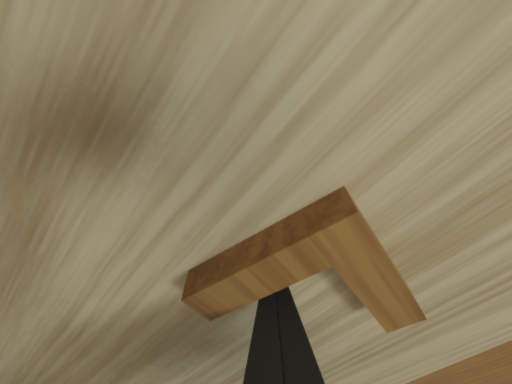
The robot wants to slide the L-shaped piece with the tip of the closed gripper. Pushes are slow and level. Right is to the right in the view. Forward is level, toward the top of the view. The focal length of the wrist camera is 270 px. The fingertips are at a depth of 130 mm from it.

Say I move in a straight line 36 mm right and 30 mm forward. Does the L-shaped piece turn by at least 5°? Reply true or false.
false
